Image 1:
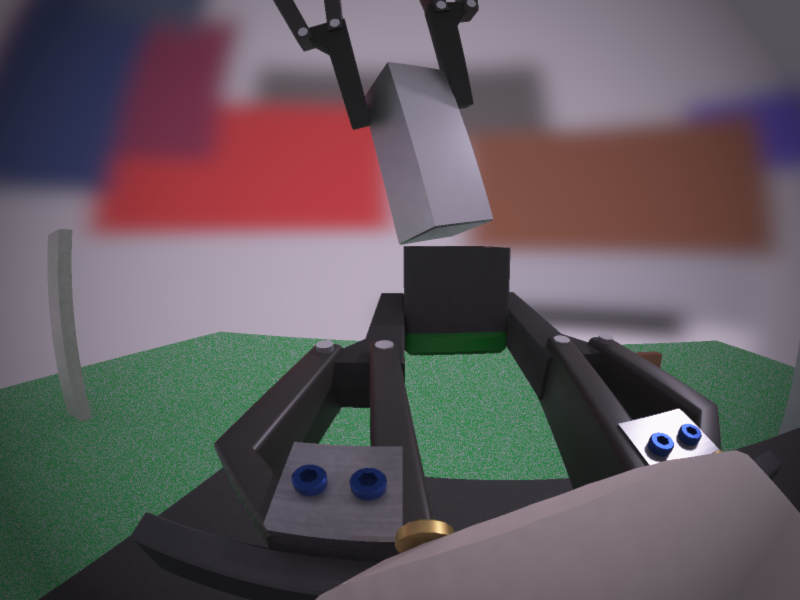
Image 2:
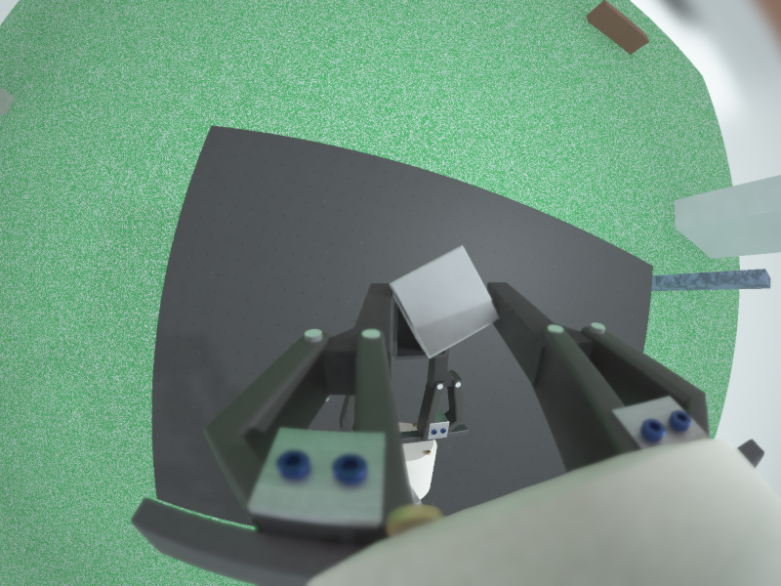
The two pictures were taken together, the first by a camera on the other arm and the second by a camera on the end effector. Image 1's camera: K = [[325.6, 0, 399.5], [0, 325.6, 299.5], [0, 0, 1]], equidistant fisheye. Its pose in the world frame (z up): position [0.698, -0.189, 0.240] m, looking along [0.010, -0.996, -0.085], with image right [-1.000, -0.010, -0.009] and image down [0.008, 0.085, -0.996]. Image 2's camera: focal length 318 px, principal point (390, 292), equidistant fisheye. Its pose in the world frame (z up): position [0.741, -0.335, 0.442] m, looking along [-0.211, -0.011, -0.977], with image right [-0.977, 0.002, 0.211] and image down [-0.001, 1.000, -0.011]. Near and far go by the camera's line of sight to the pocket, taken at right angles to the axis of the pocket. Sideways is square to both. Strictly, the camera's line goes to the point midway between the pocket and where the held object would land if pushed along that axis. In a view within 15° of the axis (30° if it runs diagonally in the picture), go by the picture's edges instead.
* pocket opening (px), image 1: (451, 246)
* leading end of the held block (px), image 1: (445, 232)
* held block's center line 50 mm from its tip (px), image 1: (417, 132)
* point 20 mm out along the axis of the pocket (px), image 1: (450, 194)
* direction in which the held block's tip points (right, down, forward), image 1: [0.24, 0.97, 0.04]
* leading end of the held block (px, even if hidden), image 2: (426, 304)
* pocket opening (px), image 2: (422, 330)
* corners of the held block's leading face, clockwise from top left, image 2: (393, 294), (435, 271), (458, 314), (416, 336)
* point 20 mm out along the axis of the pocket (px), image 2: (432, 337)
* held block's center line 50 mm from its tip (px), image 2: (436, 302)
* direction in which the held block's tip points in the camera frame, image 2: [0.02, 0.05, 1.00]
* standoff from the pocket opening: 5.7 mm
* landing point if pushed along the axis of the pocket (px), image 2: (423, 303)
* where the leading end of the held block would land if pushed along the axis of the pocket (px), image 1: (445, 245)
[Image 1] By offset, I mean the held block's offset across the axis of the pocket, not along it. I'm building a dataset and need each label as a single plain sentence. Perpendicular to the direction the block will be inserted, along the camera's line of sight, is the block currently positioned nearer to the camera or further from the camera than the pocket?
It is positioned further from the camera.
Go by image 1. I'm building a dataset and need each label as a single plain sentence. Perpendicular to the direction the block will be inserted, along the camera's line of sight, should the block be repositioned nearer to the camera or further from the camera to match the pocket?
It should be repositioned nearer to the camera.
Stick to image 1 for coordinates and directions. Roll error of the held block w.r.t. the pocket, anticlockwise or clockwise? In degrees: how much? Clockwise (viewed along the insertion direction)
anticlockwise, 28 deg
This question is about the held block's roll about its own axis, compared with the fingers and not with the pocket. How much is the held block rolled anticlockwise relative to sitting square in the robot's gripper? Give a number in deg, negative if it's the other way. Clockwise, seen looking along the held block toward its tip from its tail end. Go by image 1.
28
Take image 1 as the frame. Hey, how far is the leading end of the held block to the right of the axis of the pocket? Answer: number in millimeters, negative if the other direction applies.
-2.4
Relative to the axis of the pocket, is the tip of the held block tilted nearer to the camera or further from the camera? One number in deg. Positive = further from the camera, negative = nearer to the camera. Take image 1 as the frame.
-6
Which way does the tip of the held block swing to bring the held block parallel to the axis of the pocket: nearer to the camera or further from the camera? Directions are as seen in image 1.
further
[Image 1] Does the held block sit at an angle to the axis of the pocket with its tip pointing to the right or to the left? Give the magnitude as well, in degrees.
right, 14 deg
